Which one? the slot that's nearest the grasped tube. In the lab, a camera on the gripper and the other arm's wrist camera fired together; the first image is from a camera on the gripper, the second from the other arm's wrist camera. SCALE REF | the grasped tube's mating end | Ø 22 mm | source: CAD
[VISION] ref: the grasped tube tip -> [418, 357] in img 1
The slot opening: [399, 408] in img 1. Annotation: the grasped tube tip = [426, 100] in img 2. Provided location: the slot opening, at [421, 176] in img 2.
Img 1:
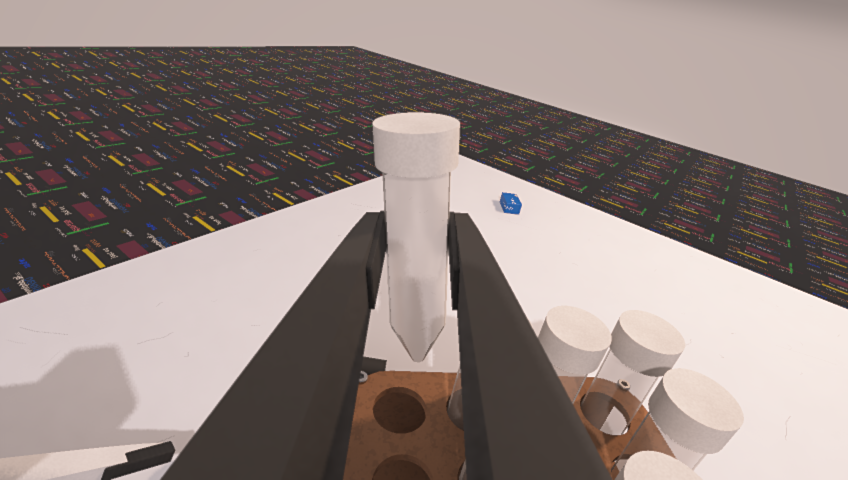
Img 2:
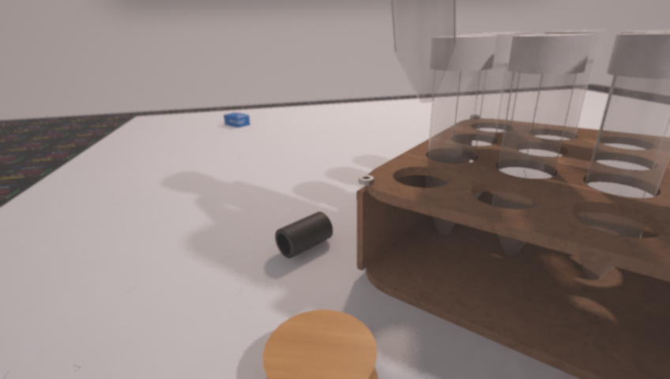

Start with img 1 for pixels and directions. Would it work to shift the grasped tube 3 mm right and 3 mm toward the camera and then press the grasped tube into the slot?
Not yet. That move goes the wrong way. Tilt the grasped tube's rear end 8.8° right, pivoting on its tip. Shift the grasped tube 3 mm left and 3 mm toward the camera. Then push it straight in.
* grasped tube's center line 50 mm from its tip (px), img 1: [417, 253]
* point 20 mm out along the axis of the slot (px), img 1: [405, 378]
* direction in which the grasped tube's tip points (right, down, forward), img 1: [-0.01, 0.88, 0.48]
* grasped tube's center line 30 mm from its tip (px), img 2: [423, 18]
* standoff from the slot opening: 31 mm
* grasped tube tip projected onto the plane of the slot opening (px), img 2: [421, 172]
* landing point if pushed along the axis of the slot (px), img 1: [408, 405]
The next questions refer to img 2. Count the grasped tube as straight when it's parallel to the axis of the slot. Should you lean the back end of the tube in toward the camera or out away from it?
away
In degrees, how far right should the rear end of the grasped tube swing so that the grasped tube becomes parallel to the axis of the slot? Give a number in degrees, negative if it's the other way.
6.1
